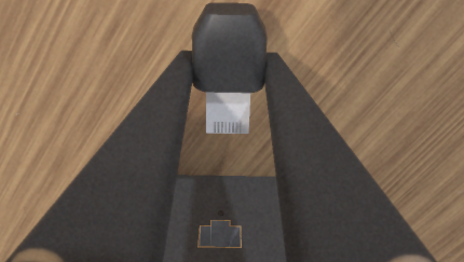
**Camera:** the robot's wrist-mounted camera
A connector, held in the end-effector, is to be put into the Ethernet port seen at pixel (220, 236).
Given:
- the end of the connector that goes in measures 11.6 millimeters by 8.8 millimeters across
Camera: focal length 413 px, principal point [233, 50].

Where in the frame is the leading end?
[227, 126]
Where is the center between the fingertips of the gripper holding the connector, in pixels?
[229, 58]
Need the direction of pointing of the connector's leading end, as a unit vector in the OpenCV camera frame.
[-0.02, 0.90, 0.44]
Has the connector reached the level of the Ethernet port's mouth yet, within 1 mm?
No
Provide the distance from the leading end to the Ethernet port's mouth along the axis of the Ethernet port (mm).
34.7 mm
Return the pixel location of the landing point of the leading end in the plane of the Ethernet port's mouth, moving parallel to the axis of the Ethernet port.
[225, 216]
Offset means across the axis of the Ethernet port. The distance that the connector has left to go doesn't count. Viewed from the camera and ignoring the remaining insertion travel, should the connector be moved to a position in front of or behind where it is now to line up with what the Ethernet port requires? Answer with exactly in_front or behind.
in_front
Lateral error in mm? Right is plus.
1.7 mm
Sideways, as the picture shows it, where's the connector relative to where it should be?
Too far right
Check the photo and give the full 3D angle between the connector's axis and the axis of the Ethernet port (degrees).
0 degrees
